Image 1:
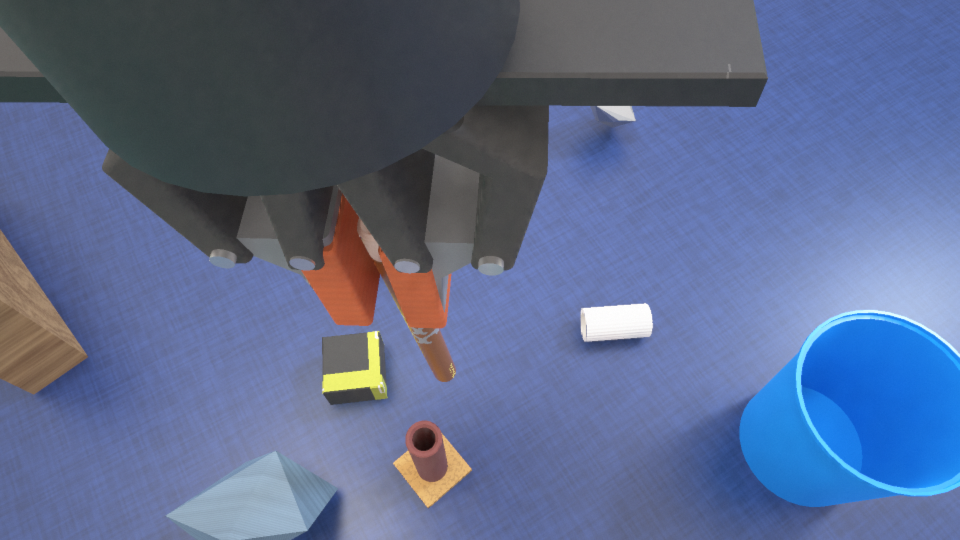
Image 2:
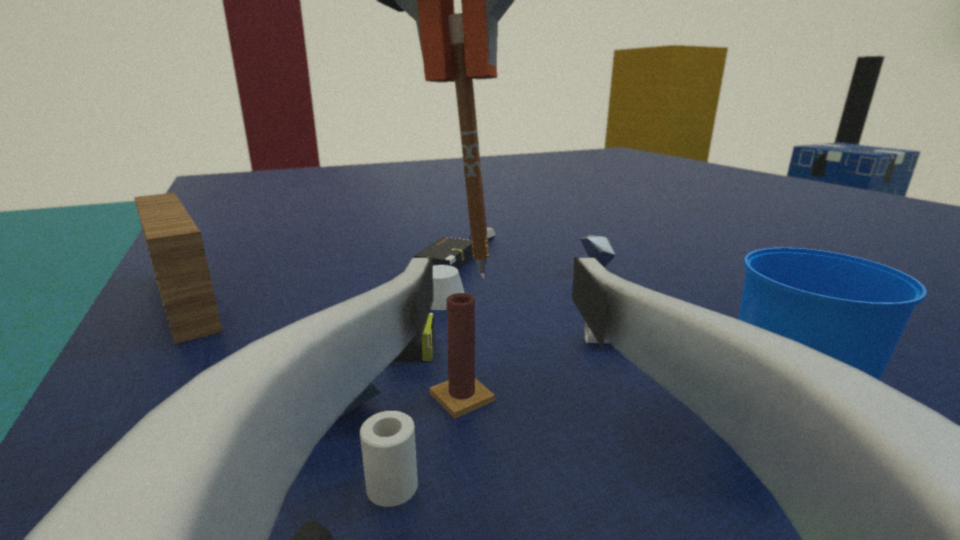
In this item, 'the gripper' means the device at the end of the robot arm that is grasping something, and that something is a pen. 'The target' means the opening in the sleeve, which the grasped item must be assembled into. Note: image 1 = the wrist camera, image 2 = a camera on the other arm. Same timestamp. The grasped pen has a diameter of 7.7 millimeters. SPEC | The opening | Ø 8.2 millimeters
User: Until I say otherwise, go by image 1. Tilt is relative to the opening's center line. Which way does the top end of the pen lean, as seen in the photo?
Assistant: Left
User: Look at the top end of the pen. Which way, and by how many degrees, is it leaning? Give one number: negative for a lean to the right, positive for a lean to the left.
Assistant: +5.7°
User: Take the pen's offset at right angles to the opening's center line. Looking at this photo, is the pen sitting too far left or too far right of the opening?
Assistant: It's sitting too far right.
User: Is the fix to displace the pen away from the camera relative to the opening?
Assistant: No
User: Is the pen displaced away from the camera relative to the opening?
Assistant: Yes
